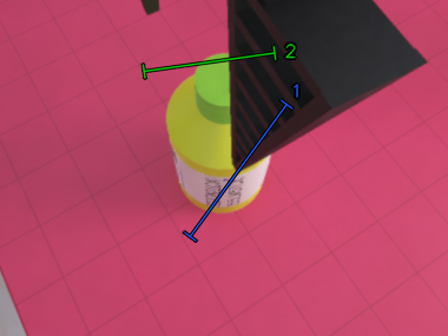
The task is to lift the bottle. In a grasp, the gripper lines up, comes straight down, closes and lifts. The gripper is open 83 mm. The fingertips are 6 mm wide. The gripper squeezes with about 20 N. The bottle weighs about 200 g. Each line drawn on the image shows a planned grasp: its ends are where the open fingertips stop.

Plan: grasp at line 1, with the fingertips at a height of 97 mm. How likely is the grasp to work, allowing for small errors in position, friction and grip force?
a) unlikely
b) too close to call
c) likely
a
